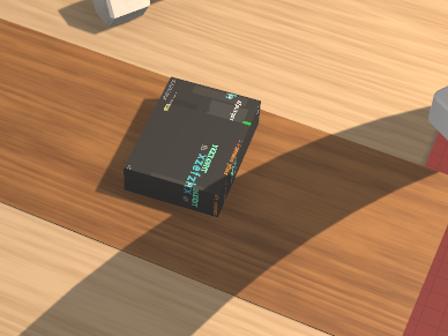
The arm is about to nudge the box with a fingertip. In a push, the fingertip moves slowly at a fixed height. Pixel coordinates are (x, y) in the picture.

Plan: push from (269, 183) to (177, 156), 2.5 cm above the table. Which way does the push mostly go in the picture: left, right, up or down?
left

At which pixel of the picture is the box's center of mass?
(193, 144)

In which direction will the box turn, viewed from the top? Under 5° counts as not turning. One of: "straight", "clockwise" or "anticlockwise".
clockwise
